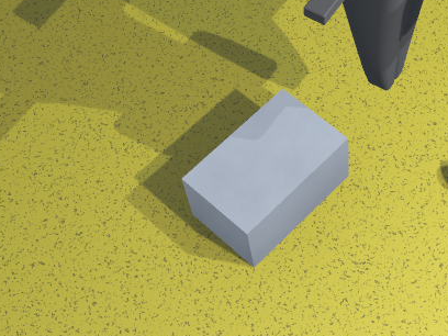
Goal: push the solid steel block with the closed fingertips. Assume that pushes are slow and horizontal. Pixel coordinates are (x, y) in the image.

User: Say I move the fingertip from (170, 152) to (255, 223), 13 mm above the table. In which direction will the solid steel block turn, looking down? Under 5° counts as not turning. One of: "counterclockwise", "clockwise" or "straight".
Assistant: counterclockwise
